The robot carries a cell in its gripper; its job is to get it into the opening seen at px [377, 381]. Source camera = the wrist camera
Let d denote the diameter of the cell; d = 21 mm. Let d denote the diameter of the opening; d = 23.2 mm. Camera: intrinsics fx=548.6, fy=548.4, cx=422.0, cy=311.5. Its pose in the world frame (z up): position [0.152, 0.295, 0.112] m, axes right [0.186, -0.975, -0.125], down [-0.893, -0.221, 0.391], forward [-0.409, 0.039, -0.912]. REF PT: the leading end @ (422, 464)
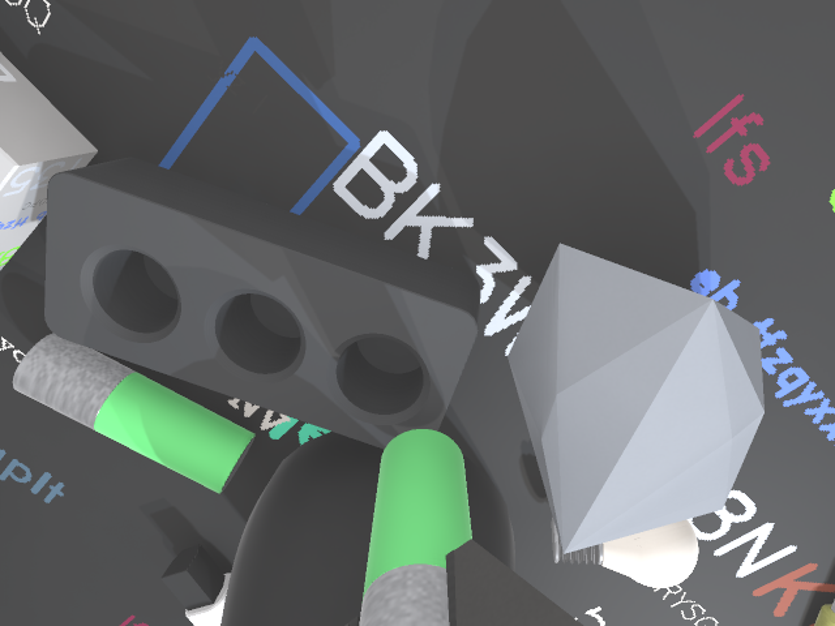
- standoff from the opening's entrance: 9 mm
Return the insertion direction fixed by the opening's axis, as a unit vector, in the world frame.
[0.00, 0.00, -1.00]
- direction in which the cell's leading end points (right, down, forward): [0.01, -0.34, 0.94]
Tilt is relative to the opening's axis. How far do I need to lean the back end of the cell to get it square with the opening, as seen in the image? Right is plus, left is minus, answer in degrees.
-5.7°
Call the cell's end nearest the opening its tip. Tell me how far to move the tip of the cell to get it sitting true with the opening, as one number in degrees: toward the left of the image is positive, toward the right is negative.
-5.7°
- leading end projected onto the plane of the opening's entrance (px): (426, 441)
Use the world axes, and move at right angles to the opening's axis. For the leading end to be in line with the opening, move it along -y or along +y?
+y
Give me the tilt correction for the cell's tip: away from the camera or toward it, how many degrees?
Toward the camera, 4.9°
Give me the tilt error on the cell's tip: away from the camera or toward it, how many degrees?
Away from the camera, 4.9°
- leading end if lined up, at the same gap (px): (370, 400)
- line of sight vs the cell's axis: 35.4°
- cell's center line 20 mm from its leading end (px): (421, 519)
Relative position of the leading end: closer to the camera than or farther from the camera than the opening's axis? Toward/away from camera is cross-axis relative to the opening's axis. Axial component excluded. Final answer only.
farther
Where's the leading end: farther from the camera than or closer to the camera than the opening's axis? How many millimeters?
14 mm farther
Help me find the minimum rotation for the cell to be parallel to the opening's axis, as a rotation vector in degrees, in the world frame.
[-6, -5, 0]
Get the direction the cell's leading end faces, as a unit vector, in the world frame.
[-0.08, 0.10, -0.99]
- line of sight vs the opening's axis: 32.5°
